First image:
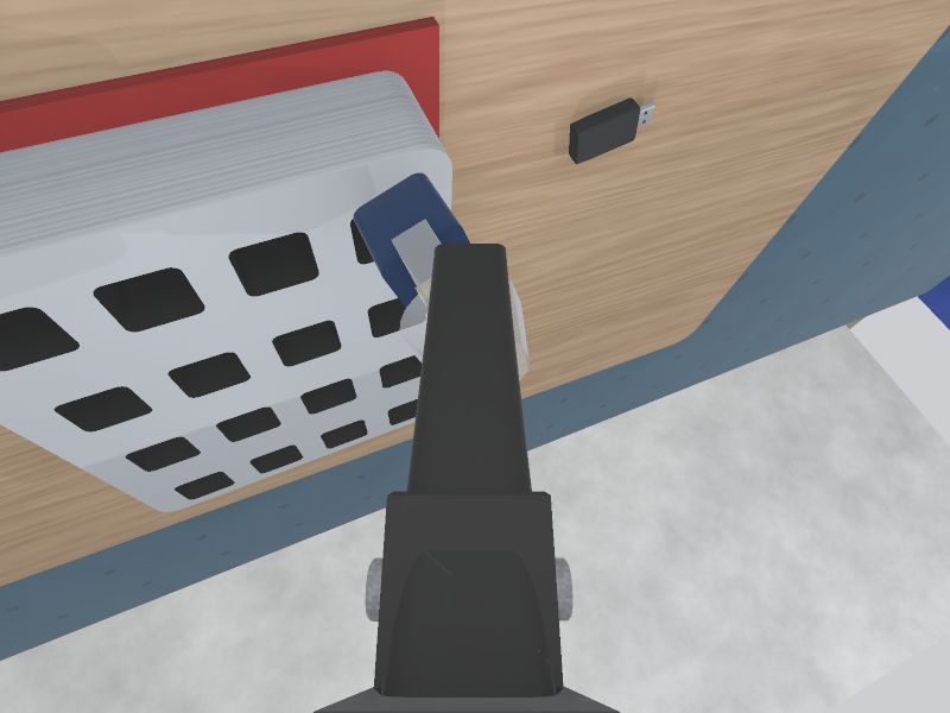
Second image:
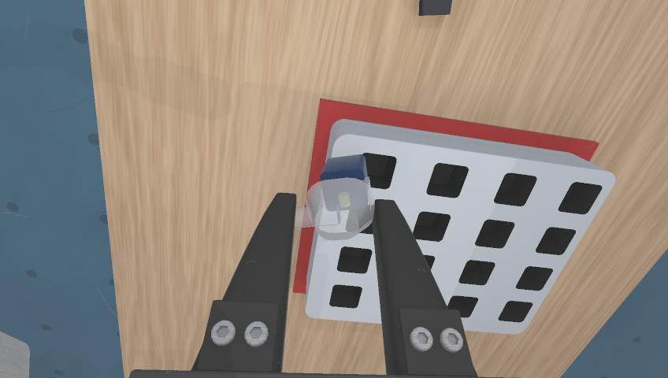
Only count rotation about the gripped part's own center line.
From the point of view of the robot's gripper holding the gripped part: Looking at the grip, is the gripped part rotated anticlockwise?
yes

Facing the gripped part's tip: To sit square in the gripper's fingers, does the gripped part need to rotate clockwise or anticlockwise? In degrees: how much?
15° anticlockwise

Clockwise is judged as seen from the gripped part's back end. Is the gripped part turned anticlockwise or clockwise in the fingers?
anticlockwise

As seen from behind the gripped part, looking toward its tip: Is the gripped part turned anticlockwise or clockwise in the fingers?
anticlockwise
